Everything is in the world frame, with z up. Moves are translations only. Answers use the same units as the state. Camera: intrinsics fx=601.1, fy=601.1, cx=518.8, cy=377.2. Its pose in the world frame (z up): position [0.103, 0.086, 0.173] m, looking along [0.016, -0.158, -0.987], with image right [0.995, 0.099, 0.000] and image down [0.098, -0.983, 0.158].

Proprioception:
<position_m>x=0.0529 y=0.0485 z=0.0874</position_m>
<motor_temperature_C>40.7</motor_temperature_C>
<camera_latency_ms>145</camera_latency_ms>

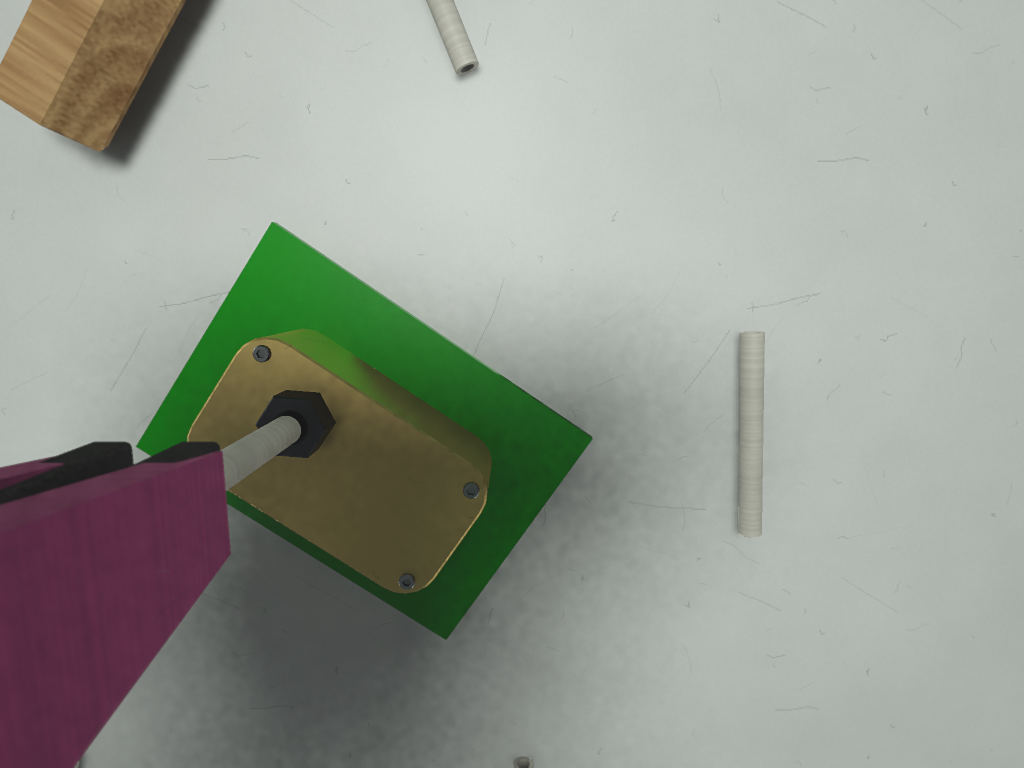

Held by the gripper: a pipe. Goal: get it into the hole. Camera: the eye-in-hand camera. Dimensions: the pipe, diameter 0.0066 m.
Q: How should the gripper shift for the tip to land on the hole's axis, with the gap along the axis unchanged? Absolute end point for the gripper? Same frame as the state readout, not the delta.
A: x=0.0529 y=0.0485 z=0.0874
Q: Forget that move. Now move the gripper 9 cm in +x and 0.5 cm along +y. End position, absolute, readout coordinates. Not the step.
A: x=0.1429 y=0.0535 z=0.0874
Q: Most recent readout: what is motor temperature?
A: 40.7 C
